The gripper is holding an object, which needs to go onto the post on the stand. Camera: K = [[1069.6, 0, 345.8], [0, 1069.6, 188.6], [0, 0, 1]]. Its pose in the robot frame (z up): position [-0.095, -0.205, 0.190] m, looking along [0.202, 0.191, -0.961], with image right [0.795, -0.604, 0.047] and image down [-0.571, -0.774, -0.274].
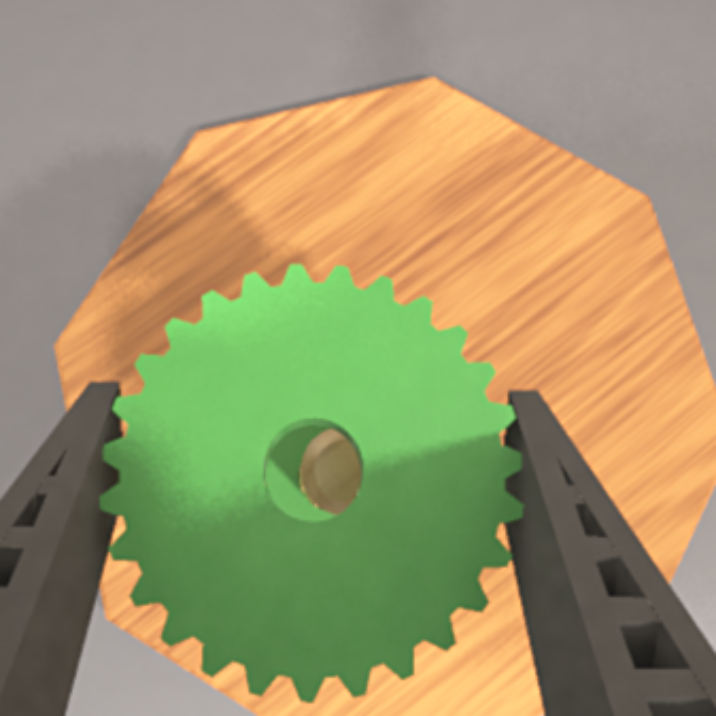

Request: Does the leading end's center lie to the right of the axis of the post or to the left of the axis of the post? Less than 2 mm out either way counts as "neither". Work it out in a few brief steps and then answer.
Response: Leading end at [313, 473], post at [344, 470]
Gap along the axis ≈ 11.2 mm
Pushed straight on, it lands at [311, 475]
Its miss has a component of 32.4 px to the left
Scale that way ≈ 6.88 px/mm
Offset = 32.4 / 6.88 = 4.7 mm
Answer: Left
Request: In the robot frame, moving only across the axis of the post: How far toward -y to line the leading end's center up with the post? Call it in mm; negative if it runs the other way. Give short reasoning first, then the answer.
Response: Move to the right ≈ 4.7 mm, along [0.80, -0.60, 0.00]
Move toward the bottom of the picture ≈ -0.7 mm, along [-0.60, -0.80, 0.00]
y: 4.7 × -0.6 + -0.7 × -0.8 = -2.3 mm
Answer: 2.3
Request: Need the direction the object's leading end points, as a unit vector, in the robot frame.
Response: [-0.02, -0.06, -1.00]
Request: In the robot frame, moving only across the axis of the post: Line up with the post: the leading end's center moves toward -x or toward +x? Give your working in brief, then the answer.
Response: Move to the right ≈ 4.7 mm, along [0.80, -0.60, 0.00]
Move toward the bottom of the picture ≈ -0.7 mm, along [-0.60, -0.80, 0.00]
x: 4.7 × 0.8 + -0.7 × -0.6 = 4.2 mm
Answer: +x
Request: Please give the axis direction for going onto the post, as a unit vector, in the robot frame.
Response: [0.00, 0.00, -1.00]
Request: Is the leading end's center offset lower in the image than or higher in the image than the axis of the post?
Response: Lower
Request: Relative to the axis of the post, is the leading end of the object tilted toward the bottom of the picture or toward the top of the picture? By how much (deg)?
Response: Down, 3°
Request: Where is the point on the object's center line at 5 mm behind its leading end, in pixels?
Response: [313, 470]
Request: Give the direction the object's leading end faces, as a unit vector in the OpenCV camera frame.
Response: [-0.03, 0.33, 0.94]
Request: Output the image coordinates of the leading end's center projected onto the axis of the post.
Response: [348, 468]
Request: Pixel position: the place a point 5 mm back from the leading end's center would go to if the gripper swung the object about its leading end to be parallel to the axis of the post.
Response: [313, 473]
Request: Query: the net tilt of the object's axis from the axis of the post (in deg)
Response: 3°
